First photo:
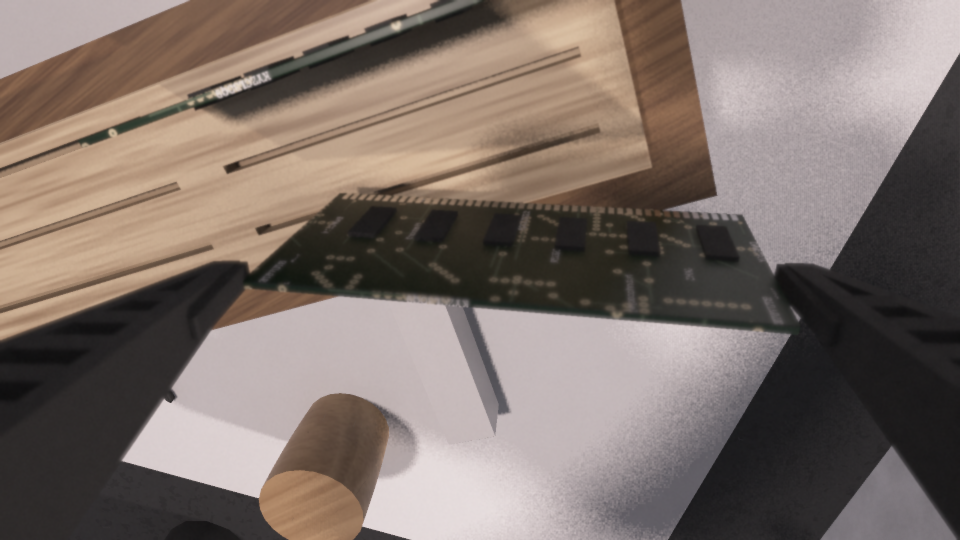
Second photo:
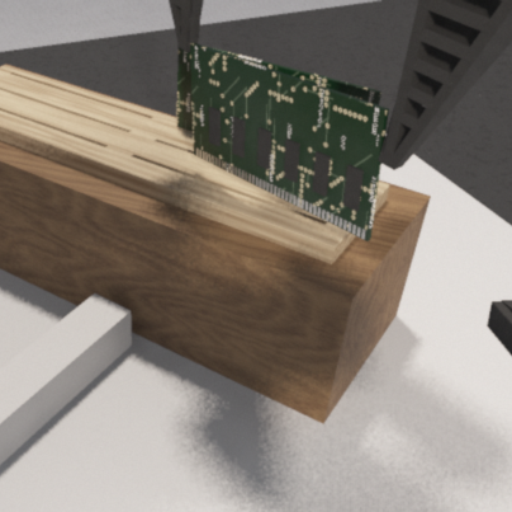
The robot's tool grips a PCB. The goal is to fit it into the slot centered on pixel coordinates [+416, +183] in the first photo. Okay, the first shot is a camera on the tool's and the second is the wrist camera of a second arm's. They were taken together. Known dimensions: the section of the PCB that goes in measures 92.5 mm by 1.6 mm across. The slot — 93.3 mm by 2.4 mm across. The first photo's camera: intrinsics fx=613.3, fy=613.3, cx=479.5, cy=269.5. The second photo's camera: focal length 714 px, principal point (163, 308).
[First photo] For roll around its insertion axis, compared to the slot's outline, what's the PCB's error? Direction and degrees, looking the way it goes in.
Clockwise 18°
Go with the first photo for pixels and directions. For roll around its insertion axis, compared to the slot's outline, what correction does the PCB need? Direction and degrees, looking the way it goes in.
Counterclockwise 18°
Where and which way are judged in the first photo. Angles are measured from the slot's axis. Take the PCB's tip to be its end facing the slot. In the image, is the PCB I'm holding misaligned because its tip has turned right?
Yes
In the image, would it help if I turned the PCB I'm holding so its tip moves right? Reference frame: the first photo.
No
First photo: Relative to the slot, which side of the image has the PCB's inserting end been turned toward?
Right
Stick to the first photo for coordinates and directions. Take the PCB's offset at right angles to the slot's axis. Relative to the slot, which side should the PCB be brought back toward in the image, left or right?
Left
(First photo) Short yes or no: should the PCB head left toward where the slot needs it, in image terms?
Yes
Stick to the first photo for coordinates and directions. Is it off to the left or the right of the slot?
right
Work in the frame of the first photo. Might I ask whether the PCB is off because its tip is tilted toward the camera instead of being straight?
Yes
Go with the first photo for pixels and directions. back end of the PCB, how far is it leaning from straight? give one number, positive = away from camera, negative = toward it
+2°
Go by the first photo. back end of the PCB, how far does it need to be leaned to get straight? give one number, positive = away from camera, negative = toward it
-2°
